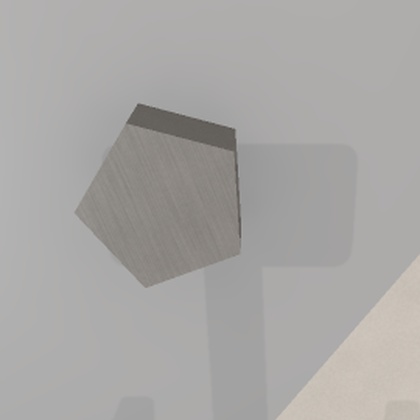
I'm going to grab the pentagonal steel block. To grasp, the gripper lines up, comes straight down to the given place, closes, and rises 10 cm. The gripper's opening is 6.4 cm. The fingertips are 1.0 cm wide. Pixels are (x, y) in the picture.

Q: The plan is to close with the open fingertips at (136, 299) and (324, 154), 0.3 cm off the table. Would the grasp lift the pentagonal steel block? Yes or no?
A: No
